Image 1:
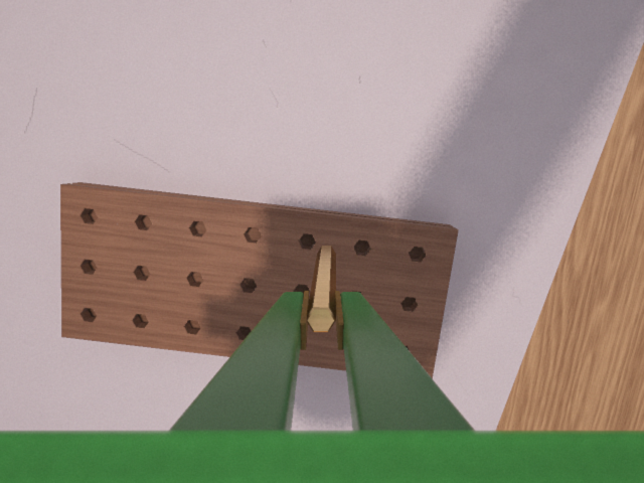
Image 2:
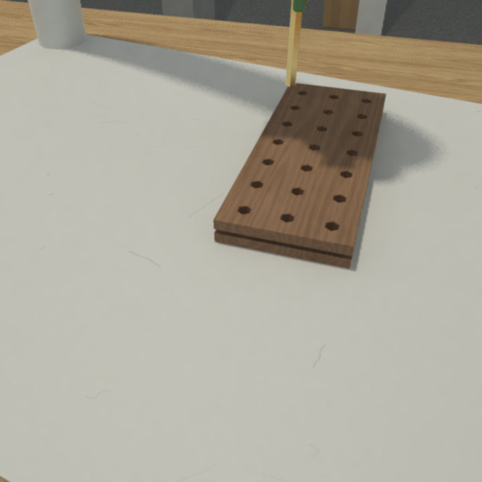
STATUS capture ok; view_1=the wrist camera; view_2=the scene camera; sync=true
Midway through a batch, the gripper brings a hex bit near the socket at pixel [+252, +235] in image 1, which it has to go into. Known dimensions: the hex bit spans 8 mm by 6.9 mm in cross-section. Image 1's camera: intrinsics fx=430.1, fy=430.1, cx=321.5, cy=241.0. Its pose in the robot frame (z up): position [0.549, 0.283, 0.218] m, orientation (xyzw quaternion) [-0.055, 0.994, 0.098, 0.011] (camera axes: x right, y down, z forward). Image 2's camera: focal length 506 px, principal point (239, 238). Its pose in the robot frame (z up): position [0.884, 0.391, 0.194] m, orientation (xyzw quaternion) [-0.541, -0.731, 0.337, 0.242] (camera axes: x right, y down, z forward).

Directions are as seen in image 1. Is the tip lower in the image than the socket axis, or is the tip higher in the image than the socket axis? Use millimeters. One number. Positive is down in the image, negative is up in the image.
2.9

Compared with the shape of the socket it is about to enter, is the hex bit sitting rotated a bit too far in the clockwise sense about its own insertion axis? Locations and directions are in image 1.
No

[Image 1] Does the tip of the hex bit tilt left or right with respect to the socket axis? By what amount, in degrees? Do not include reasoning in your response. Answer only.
0°

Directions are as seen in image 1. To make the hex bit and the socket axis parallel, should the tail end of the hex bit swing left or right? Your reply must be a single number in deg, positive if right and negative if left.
0
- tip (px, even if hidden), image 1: (326, 253)
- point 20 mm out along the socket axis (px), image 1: (243, 243)
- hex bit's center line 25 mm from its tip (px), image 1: (325, 269)
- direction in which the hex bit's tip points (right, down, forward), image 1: [0.03, -0.22, 0.98]
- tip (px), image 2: (290, 85)
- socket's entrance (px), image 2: (278, 141)
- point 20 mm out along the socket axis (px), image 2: (279, 115)
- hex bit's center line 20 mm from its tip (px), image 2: (292, 57)
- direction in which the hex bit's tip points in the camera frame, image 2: [-0.01, 0.75, 0.66]
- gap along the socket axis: 25.0 mm
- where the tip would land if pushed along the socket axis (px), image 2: (288, 117)
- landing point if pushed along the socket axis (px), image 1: (327, 241)

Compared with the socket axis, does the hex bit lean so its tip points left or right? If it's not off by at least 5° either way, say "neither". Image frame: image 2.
neither

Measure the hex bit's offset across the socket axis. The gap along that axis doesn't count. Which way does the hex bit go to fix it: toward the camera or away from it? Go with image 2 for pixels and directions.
Toward the camera, 35.7 mm.

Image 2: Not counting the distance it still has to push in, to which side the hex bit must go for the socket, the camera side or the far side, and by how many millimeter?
To the camera side, 35.7 mm.
